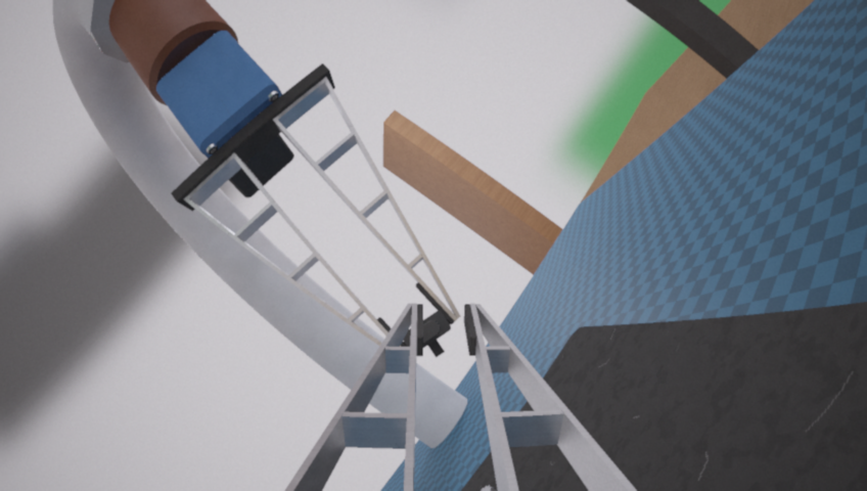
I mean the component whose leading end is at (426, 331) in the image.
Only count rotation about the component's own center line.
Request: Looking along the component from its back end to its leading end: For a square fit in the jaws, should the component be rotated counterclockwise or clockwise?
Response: clockwise
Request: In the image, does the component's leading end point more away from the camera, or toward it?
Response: toward
